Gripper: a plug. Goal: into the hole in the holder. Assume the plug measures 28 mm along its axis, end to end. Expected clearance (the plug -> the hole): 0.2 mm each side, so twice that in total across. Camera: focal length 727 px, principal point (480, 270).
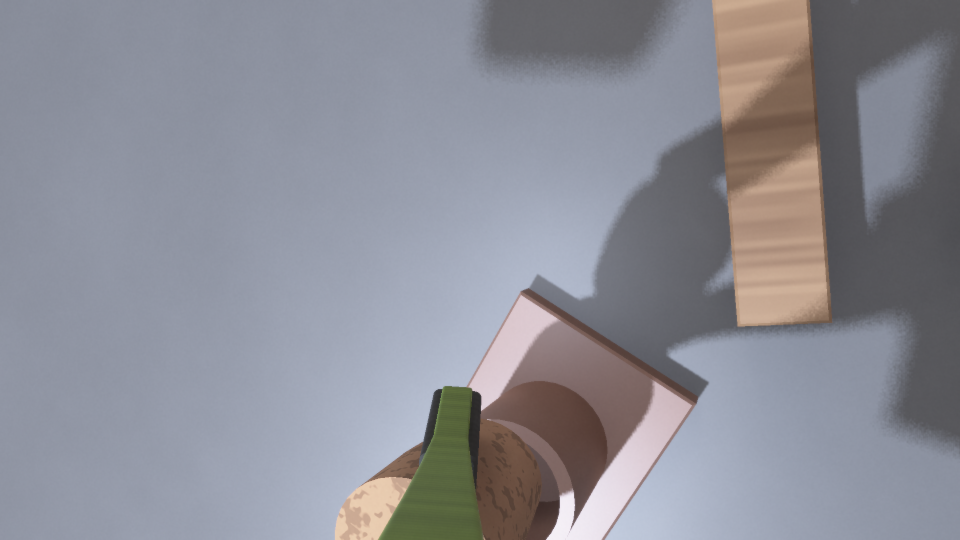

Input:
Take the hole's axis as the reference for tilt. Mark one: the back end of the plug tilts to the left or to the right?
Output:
left
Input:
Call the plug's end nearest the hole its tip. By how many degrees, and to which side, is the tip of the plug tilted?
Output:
2° to the right
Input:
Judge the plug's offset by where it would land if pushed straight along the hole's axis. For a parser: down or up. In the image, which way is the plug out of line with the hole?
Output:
up
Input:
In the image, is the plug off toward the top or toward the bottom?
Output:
Top
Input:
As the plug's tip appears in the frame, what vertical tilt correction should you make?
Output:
Tip tilted down
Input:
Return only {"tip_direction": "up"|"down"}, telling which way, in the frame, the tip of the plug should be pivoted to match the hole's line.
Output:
{"tip_direction": "down"}
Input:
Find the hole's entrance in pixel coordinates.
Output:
(499, 494)
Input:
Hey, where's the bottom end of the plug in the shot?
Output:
(485, 474)
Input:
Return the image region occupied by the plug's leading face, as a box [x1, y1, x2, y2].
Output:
[431, 418, 541, 529]
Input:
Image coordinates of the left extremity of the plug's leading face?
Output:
(431, 465)
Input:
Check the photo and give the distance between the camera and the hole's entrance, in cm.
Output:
15.9 cm
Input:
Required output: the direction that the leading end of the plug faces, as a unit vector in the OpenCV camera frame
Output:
[0.39, -0.20, 0.90]
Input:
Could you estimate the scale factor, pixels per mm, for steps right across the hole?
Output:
4.6
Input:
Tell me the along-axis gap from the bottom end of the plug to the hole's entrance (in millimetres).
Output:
17.1 mm
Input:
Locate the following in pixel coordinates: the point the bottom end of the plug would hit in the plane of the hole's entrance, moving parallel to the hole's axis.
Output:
(514, 445)
